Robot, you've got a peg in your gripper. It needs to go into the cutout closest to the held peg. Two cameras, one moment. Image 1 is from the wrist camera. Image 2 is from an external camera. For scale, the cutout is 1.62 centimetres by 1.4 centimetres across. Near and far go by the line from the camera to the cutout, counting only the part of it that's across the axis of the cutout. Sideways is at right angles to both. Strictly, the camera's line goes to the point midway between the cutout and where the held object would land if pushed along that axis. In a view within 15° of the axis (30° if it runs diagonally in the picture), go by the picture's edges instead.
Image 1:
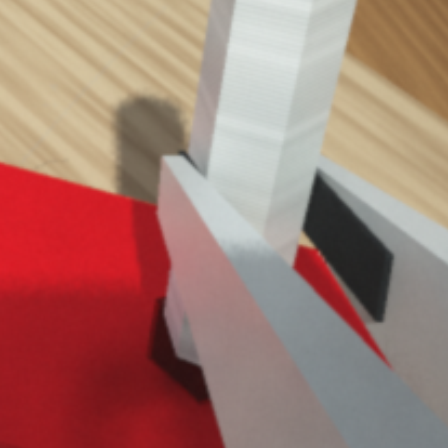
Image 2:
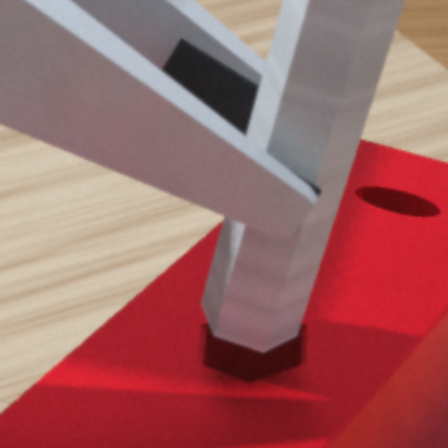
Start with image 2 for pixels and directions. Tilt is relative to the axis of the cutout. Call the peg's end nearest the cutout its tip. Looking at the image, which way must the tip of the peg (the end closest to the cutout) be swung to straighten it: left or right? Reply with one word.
right

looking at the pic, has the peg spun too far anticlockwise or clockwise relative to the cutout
anticlockwise

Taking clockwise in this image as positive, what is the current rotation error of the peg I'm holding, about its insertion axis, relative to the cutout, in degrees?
-19°
